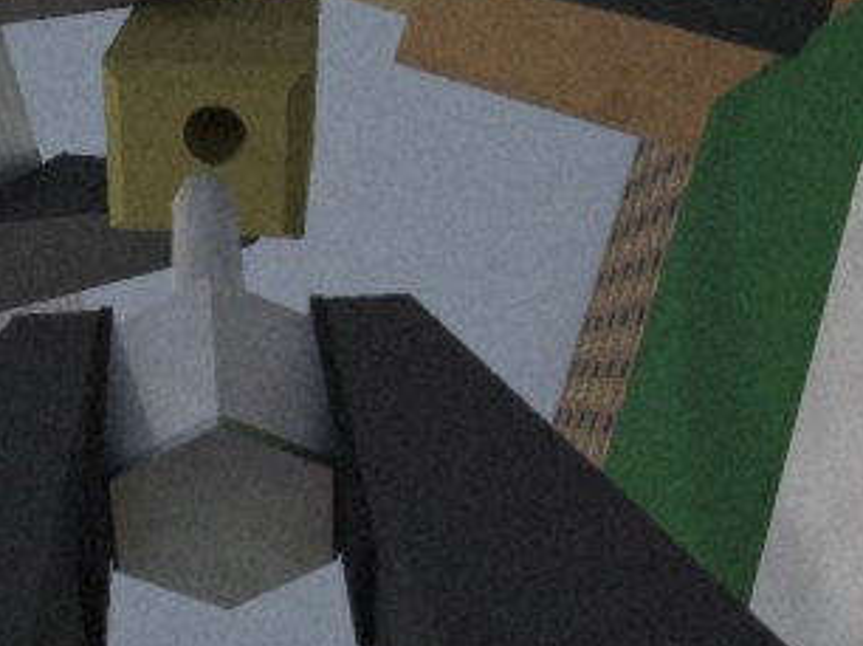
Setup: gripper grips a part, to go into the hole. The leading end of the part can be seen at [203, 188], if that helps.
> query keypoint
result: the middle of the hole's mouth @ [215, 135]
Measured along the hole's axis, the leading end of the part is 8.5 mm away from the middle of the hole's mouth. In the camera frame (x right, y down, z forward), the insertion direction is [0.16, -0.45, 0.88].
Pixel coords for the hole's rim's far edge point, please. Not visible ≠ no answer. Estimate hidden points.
[206, 163]
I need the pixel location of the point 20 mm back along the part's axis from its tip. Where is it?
[210, 305]
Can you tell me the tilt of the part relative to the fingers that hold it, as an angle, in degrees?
0
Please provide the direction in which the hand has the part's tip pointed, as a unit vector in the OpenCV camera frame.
[0.00, -0.47, 0.88]
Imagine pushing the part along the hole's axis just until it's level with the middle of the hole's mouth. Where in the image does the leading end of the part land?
[214, 151]
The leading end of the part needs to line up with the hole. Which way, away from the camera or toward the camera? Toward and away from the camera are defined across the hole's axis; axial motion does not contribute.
toward
